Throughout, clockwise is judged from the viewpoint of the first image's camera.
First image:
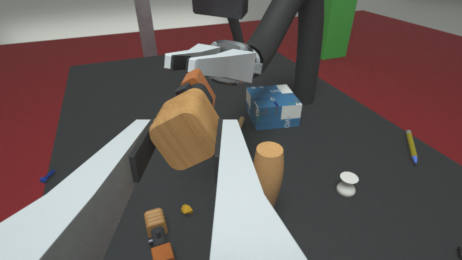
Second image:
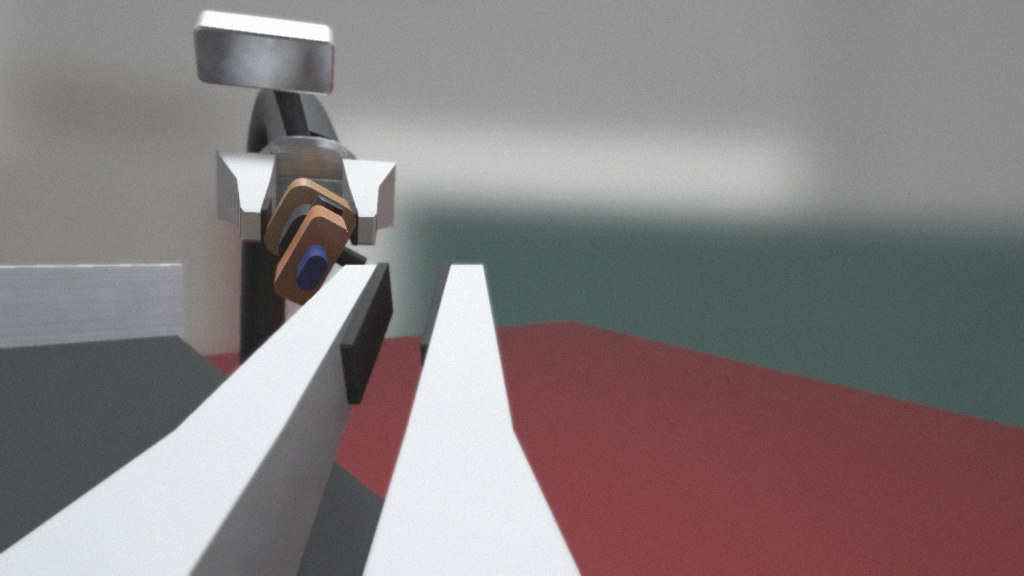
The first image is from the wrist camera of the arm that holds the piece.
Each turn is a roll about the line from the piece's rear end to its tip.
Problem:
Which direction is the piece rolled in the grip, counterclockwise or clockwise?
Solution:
counterclockwise
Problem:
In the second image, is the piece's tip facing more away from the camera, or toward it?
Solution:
toward
